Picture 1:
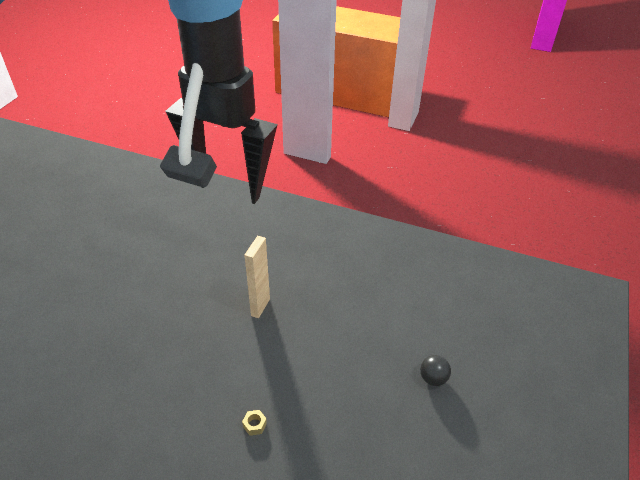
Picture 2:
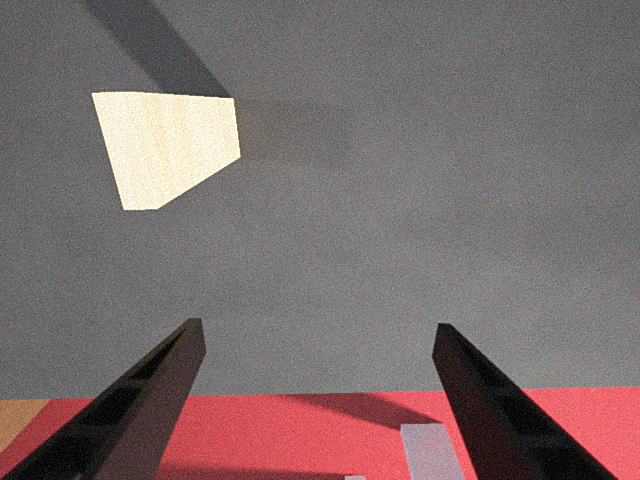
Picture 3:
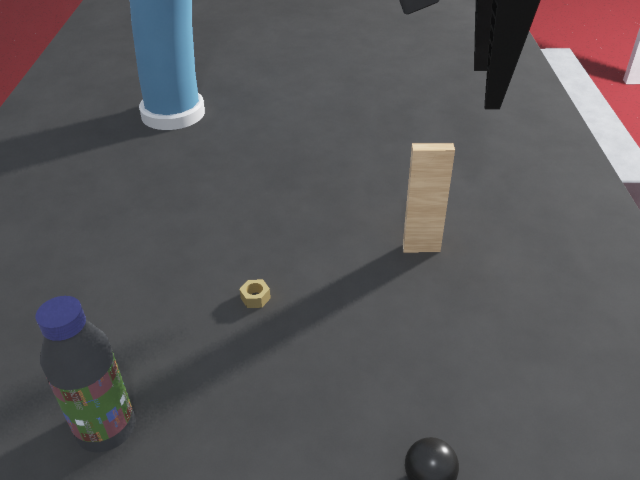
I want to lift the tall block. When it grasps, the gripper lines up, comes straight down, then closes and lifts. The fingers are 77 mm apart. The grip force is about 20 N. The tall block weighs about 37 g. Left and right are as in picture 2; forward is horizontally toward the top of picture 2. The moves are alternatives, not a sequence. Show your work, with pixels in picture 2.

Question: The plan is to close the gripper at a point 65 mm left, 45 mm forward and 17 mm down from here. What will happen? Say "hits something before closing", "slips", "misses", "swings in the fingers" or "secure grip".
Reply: Open fingertips: (6, 192) and (239, 196)
Their height above the table: 138 mm
Way in: clear.
Between the pads: nothing. They close 10 mm short of it.
Answer: misses

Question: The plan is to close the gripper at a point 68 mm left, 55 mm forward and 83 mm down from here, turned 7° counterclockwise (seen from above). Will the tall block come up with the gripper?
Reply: Open fingertips: (115, 148) and (262, 132)
Their height above the table: 72 mm
Way in: clear.
The fingers overlap it by 56 mm from their tips.
Width at the pads: 13 mm
Once gripped, the pads press on it head-on.
Weight: about 37 g
Center of mass: (195, 137), 1 mm horizontally from the middle of where it's gripped
The pads can hold that.
Answer: Yes.

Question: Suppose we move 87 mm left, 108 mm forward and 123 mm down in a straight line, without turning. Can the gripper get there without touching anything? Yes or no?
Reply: Path of the gripper's tip: (319, 337) to (167, 34)
Height above the table: 155 mm to 32 mm
After 49 mm, a finger hits the tall block at (142, 208).
Answer: No

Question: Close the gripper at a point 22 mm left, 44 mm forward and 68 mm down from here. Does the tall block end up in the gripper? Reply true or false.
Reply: Open fingertips: (194, 165) and (356, 168)
Their height above the table: 87 mm
Way in: a finger hits the tall block at (144, 204).
Answer: false
